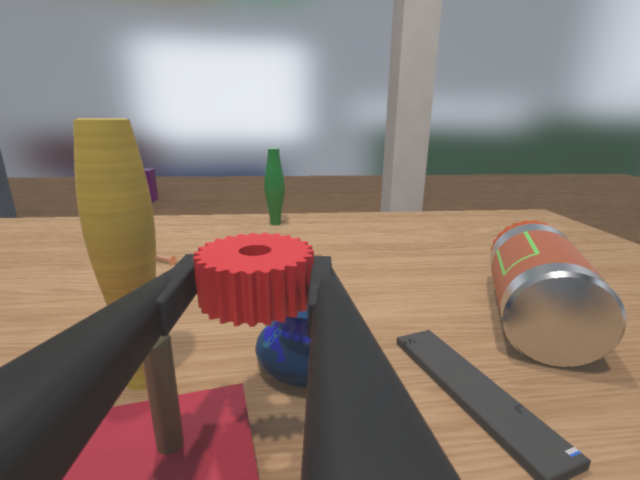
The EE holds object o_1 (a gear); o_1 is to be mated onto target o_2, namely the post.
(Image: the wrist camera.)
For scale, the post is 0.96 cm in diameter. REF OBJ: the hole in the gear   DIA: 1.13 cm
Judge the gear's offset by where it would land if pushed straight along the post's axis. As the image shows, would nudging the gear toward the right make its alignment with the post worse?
Yes
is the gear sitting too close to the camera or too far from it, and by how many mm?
too far from the camera, 3.6 mm
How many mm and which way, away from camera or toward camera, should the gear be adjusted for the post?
3.6 mm toward the camera.
